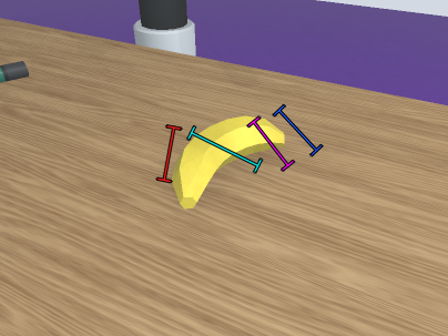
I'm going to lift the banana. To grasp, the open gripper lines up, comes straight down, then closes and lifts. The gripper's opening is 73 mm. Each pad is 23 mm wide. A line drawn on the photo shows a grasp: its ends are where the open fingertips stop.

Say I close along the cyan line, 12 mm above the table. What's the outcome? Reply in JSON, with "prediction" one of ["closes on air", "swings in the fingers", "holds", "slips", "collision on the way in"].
{"prediction": "holds"}
